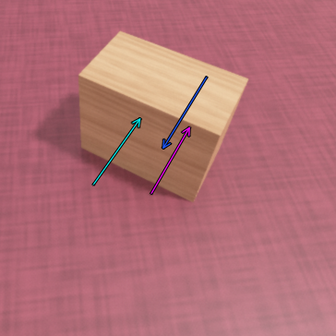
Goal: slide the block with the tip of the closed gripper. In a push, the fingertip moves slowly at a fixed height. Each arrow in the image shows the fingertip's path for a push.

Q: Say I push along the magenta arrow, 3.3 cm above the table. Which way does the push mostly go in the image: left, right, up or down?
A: up

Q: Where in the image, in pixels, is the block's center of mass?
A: (156, 116)

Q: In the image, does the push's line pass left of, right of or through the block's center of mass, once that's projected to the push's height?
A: Right of it

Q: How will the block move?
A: It slides, and turns counterclockwise by about 20° (seen from above).
